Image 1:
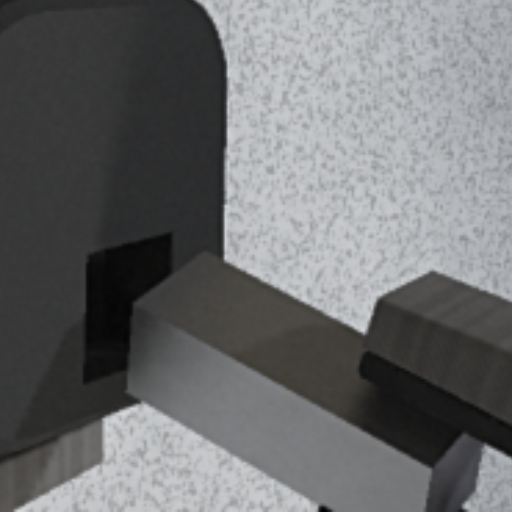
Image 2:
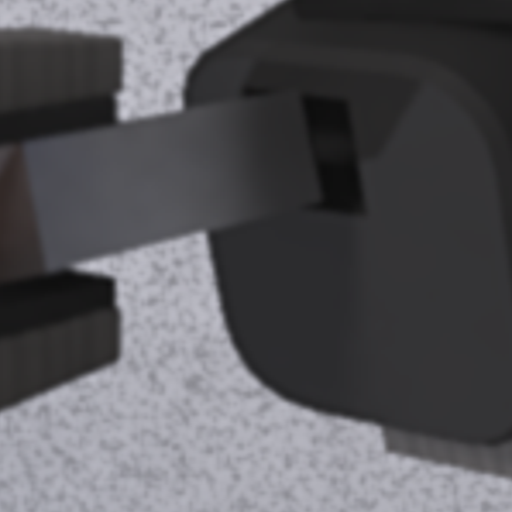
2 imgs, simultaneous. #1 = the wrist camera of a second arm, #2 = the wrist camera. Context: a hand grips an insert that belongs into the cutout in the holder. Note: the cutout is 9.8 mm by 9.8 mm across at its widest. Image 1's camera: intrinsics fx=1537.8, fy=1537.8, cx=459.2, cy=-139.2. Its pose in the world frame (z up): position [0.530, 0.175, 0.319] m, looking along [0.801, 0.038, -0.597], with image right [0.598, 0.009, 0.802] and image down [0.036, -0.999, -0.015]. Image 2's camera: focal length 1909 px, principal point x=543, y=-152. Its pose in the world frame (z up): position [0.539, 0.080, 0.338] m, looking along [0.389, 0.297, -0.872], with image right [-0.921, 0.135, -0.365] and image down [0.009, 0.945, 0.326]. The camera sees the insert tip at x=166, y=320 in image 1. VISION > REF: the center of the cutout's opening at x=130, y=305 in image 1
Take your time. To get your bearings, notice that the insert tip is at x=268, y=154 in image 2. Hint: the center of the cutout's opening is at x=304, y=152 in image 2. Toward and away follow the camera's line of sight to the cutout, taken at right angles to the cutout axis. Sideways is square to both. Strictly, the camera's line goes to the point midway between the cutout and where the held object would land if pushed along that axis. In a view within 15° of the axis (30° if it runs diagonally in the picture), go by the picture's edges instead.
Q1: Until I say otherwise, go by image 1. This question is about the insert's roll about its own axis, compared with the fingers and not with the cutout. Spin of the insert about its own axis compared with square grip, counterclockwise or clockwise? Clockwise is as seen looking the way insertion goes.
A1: Counterclockwise
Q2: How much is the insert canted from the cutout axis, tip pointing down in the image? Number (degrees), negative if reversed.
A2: -15
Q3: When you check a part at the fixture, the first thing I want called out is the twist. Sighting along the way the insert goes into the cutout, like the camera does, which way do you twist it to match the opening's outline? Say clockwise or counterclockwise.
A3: clockwise
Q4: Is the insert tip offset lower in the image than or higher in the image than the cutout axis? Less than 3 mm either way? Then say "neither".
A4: neither
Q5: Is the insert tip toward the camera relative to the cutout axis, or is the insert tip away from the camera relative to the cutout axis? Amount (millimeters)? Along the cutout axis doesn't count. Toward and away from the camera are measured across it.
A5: Away, 1 mm
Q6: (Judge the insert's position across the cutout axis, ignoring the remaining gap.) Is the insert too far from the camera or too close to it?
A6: Too far from the camera, by 1 mm.
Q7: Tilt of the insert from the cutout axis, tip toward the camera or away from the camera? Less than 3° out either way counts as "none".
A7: Toward
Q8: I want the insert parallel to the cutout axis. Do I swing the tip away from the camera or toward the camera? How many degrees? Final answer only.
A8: Away, 10°
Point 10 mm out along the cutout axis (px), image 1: x=228, y=324
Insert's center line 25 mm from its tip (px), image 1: x=432, y=467
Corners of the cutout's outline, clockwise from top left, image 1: x=87, y=254, x=172, y=232, x=169, y=352, x=84, y=383
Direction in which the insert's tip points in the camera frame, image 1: [-0.85, -0.30, 0.42]
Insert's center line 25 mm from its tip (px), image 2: x=13, y=210
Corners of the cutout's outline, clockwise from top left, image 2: x=242, y=89, x=346, y=100, x=366, y=216, x=264, y=201
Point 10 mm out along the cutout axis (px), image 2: x=226, y=213
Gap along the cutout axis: 3 mm
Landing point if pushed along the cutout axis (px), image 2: x=289, y=138
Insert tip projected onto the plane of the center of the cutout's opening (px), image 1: x=140, y=315
